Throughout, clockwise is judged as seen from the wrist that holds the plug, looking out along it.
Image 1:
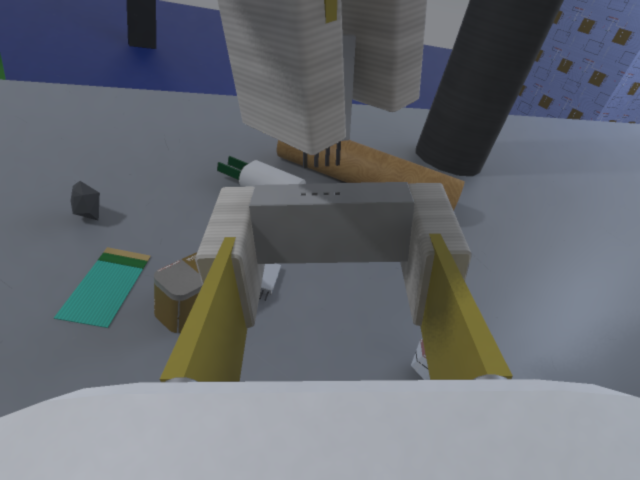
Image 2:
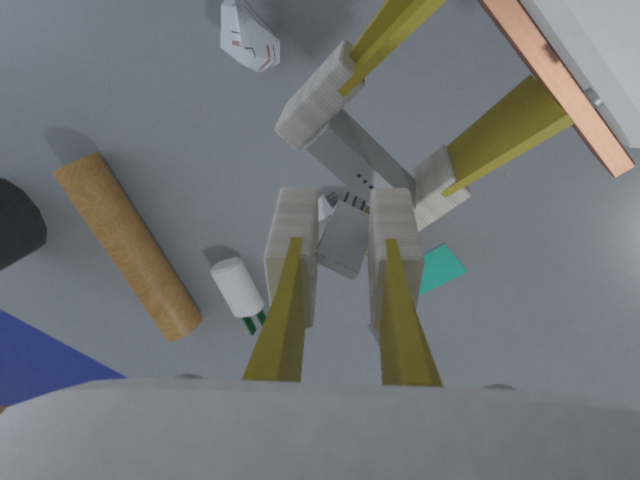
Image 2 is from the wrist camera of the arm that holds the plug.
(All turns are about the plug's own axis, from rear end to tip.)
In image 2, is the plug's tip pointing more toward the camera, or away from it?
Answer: Away
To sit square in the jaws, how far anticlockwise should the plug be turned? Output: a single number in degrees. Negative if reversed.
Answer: +22.2
